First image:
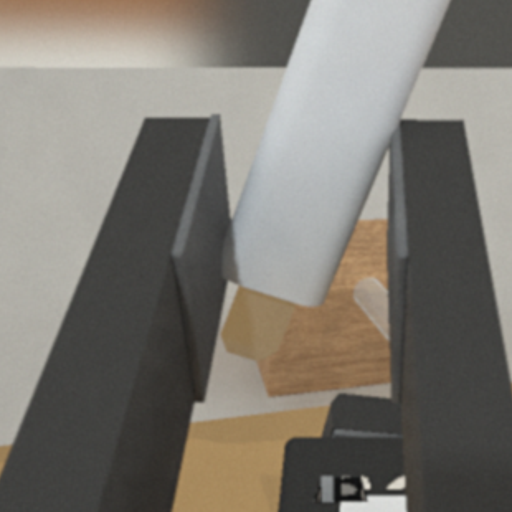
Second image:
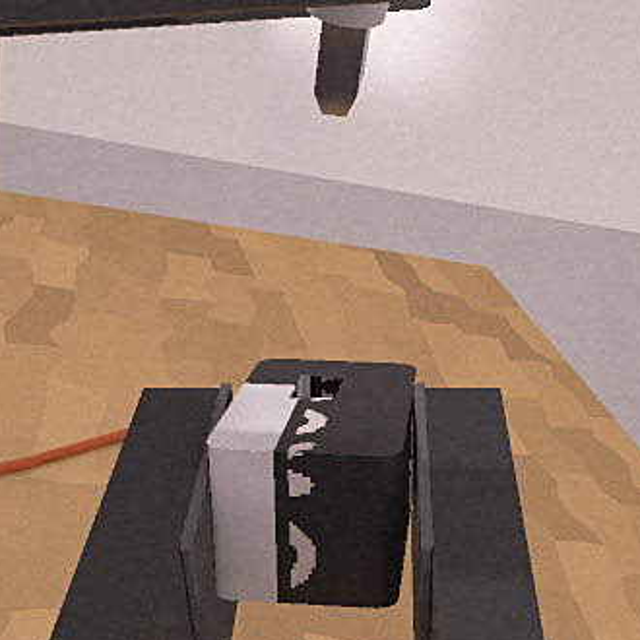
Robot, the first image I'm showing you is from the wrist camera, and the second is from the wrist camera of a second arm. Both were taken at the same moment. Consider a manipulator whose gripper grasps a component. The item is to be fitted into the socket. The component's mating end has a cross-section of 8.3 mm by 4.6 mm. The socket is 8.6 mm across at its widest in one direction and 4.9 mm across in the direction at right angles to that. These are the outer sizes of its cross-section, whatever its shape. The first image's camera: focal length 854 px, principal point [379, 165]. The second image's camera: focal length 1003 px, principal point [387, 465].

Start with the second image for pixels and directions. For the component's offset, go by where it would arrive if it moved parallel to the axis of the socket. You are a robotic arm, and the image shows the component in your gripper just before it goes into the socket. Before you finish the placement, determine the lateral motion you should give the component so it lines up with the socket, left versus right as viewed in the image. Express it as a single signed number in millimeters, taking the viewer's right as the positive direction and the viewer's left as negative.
-2.4 mm
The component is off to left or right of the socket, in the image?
Right
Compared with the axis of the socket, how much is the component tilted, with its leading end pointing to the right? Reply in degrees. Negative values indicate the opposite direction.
-7
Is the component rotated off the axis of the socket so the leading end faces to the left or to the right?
Left
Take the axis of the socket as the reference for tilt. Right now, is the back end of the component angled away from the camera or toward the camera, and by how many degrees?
Toward the camera, 22 degrees
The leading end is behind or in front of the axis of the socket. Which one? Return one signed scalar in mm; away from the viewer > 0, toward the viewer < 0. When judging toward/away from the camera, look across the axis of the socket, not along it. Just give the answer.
+13.5
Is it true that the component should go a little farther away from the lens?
No
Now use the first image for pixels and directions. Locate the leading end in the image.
[243, 351]
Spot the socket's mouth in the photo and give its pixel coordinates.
[341, 488]
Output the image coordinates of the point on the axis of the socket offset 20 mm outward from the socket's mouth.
[340, 397]
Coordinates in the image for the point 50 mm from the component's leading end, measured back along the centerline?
[370, 25]
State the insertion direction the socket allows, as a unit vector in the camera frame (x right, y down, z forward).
[-0.02, 0.86, 0.51]
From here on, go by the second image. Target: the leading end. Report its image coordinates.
[336, 107]
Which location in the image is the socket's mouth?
[317, 386]
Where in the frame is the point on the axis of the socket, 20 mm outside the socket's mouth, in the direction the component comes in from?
[315, 202]
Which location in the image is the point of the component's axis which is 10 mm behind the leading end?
[348, 17]
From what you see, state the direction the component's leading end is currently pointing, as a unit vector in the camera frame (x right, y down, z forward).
[-0.16, 0.70, 0.70]
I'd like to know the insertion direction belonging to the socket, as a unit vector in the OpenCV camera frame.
[-0.02, 0.92, 0.40]
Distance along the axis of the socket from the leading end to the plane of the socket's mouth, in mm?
28.4 mm
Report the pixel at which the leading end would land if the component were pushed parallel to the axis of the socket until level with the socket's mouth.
[337, 350]
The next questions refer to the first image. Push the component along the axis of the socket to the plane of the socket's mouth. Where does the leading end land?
[254, 486]
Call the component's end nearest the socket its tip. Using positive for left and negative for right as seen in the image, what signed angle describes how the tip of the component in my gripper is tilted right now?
22°
